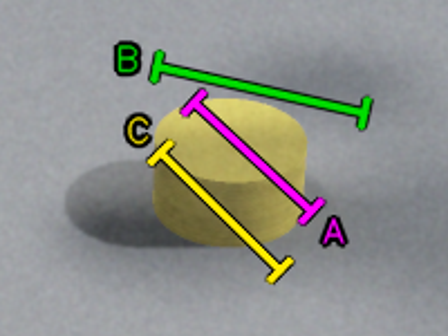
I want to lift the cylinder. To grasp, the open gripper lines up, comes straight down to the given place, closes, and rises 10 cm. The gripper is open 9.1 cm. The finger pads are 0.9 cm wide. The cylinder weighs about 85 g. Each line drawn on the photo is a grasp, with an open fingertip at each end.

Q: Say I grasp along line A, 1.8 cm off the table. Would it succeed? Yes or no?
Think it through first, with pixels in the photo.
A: Open fingertips: (193, 102) and (311, 211)
Way in: clear.
The fingers overlap it by 1.4 cm from their tips.
Width at the pads: 5.8 cm
Once gripped, the pads press on it about 15° from head-on.
Weight: about 85 g
Center of mass: (229, 171), 1.2 cm horizontally from the middle of where it's gripped
The pads can hold that.
Answer: Yes
